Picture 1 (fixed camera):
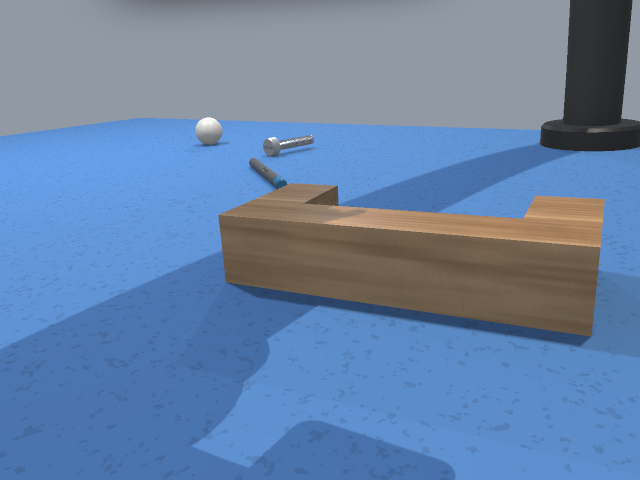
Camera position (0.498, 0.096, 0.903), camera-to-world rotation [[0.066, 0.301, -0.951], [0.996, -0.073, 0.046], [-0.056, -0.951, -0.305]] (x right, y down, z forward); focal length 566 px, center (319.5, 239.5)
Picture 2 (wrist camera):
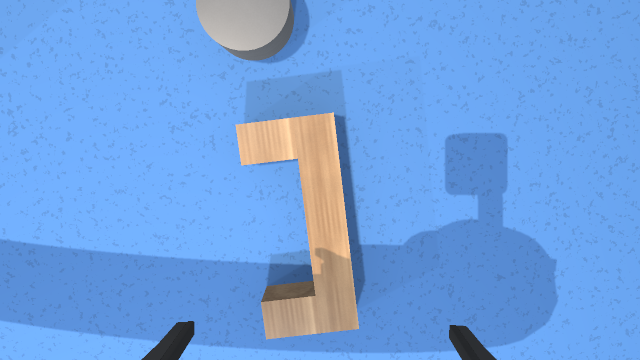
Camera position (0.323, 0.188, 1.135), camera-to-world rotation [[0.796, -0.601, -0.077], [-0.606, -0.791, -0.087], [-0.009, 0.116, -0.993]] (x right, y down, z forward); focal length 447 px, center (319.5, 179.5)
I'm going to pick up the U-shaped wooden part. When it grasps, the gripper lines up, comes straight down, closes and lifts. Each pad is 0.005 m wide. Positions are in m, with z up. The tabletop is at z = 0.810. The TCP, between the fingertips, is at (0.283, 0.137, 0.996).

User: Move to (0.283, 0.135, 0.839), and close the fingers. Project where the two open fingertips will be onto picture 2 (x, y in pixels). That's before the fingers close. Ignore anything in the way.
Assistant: (262, 226) and (385, 228)

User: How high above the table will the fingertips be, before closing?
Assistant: 0.029 m

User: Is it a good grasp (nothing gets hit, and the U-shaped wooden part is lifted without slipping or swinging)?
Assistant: Yes.

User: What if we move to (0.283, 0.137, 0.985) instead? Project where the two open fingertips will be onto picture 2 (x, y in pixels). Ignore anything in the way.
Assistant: (203, 313) and (439, 316)

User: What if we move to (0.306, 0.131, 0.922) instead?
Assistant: (281, 243) and (451, 245)

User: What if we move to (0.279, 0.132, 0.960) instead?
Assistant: (220, 302) and (423, 305)

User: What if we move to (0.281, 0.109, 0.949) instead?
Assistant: (261, 331) and (451, 333)
